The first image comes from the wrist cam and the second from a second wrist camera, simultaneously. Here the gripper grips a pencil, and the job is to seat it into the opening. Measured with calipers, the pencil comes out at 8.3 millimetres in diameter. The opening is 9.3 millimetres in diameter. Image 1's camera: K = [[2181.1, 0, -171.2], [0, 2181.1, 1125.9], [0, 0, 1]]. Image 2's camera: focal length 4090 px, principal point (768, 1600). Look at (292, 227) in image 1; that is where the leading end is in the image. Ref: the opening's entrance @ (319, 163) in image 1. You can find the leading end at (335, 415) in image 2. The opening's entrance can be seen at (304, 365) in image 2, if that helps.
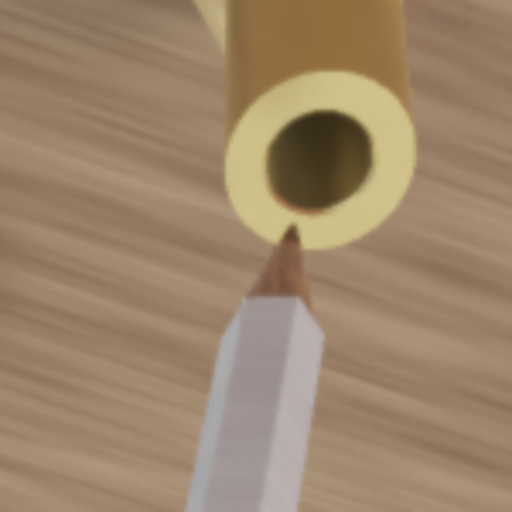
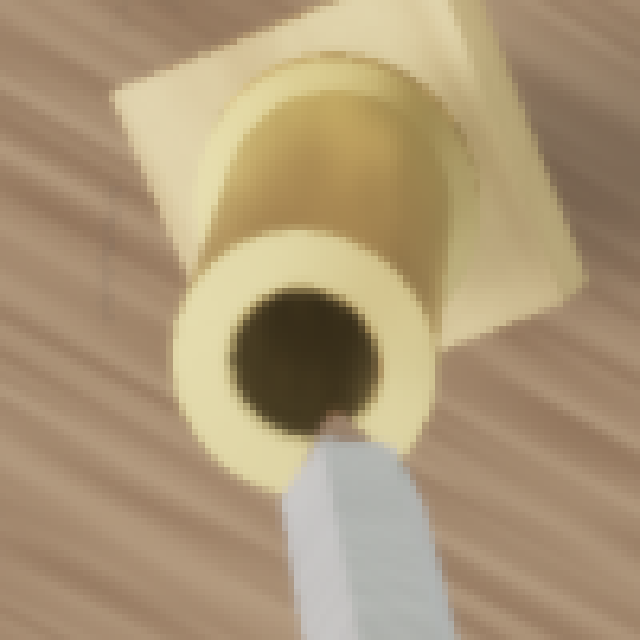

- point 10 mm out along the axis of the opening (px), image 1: (321, 224)
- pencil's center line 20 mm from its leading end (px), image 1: (268, 358)
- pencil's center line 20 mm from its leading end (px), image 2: (356, 519)
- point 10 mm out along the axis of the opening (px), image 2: (295, 407)
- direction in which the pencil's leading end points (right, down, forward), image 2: [-0.15, -0.54, 0.83]
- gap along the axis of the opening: 10.3 mm
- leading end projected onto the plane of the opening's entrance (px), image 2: (343, 372)
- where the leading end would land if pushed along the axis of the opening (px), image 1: (291, 164)
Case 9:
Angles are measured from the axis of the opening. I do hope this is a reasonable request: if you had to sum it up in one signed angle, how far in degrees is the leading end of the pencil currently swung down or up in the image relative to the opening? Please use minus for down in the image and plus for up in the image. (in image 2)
+2.0°
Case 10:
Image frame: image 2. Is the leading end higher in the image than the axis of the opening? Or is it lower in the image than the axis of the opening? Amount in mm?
0.5 mm lower
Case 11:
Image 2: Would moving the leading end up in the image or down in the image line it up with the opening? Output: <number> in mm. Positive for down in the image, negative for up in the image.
-0.5
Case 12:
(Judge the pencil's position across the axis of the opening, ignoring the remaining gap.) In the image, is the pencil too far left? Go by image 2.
No
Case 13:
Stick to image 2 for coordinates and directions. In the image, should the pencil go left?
Yes
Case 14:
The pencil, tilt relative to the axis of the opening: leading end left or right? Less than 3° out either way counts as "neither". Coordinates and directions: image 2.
left
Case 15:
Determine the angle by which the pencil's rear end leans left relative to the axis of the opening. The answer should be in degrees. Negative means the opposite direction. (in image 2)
-6.1
